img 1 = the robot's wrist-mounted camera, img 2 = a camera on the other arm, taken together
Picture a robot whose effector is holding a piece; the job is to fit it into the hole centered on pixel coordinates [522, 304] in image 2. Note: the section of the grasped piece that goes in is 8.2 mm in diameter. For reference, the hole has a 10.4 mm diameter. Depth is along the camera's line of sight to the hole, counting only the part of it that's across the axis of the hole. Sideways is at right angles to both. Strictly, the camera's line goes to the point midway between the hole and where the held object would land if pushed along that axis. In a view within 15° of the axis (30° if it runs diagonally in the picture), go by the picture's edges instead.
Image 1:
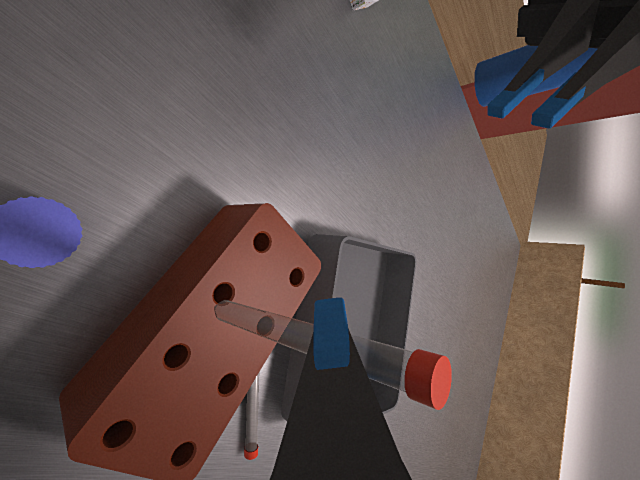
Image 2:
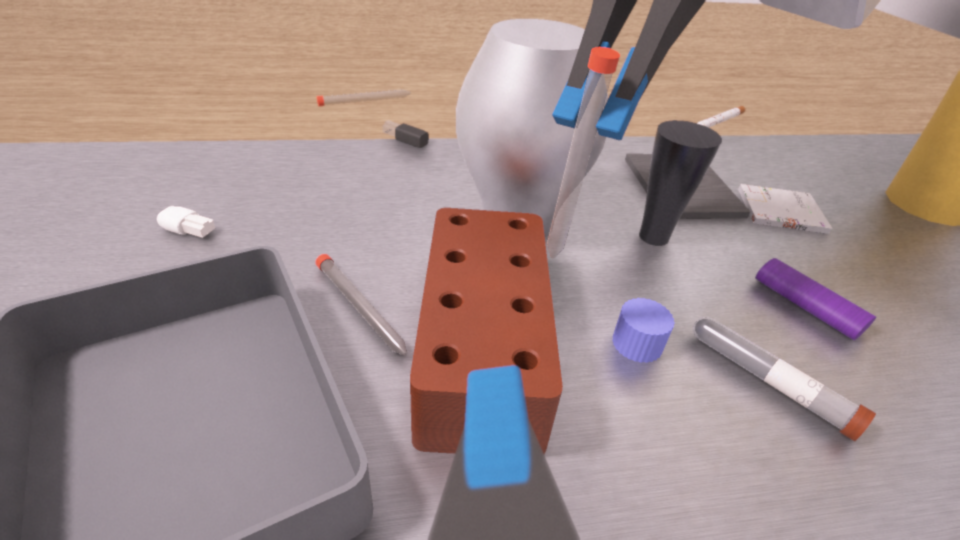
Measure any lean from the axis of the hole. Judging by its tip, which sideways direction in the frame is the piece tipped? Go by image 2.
Left
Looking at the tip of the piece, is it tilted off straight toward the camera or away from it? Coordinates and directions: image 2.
Away
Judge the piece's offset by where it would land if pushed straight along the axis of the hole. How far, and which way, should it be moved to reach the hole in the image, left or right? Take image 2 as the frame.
9.7 mm left
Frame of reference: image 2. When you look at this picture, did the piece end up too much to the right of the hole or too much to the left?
right
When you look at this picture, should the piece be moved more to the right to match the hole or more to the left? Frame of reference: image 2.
left
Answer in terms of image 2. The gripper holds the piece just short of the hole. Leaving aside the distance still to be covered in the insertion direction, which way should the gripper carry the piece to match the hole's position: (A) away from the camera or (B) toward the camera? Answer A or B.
B
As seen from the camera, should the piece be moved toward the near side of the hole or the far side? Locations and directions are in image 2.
near
